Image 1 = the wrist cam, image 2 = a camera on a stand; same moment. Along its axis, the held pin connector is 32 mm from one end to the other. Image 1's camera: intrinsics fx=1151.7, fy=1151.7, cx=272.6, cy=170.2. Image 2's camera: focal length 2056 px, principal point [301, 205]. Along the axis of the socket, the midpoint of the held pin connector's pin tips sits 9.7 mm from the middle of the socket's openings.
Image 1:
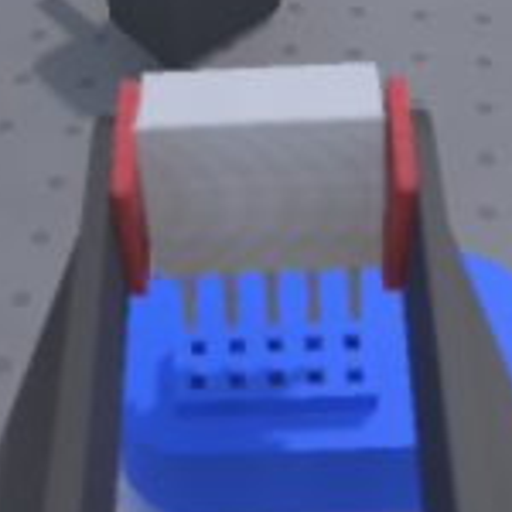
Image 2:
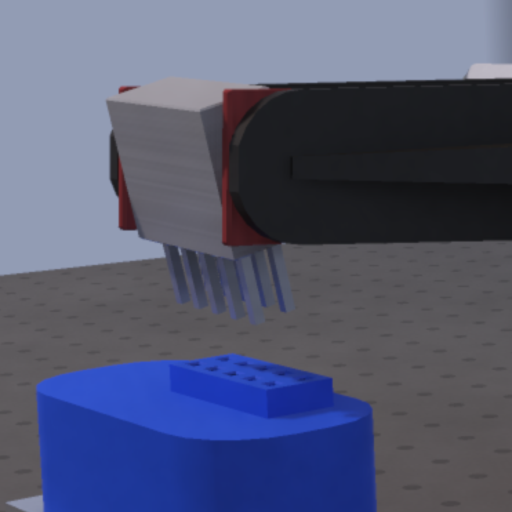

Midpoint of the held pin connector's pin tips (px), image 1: [272, 306]
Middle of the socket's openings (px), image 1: [275, 361]
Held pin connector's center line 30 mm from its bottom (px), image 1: [259, 105]
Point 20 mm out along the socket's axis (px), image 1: [272, 269]
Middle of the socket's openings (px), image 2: [248, 370]
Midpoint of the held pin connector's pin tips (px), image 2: [234, 305]
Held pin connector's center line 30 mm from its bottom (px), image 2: [187, 103]
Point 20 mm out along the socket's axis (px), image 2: [241, 232]
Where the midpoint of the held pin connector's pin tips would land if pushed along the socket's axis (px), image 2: [237, 372]
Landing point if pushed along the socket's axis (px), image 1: [273, 348]
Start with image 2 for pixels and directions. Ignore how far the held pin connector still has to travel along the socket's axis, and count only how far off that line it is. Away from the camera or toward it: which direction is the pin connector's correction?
Away from the camera.
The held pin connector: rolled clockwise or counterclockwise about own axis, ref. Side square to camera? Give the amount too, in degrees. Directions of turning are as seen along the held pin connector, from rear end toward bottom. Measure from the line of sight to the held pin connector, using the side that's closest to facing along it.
Counterclockwise, 28 degrees
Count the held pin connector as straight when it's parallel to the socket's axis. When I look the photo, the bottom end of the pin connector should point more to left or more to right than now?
left
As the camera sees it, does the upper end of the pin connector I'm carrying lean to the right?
No
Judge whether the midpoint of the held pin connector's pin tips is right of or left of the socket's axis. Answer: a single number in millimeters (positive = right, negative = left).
-1.5
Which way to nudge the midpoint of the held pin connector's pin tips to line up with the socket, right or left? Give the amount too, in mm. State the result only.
Right, 1.5 mm
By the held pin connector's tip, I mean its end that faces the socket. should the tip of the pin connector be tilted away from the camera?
no
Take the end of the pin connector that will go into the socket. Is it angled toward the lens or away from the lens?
Away from the lens
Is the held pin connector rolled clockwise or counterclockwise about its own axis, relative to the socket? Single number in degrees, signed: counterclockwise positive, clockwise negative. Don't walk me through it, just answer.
-1
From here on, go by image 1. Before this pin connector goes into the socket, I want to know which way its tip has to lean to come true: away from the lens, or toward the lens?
Away from the lens
